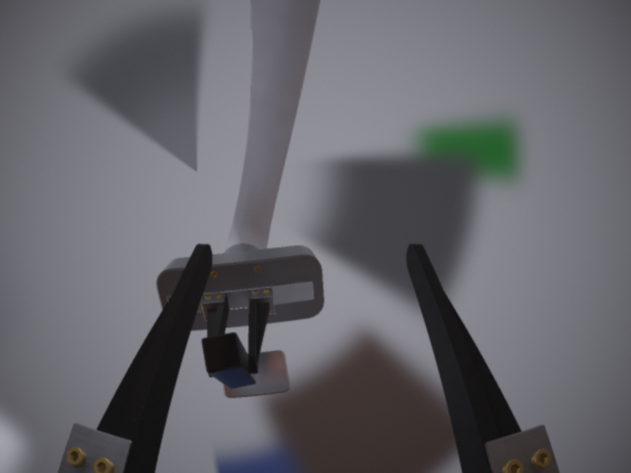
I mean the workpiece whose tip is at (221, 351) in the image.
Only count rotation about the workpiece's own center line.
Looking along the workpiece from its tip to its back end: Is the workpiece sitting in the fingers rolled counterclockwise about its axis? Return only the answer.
yes
